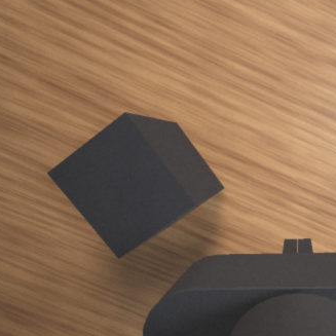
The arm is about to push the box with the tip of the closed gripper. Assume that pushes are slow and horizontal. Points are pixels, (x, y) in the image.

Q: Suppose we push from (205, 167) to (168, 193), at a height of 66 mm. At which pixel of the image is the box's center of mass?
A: (151, 181)

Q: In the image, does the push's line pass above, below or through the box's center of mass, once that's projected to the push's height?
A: Below it

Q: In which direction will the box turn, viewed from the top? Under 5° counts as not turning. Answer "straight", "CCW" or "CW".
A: CW
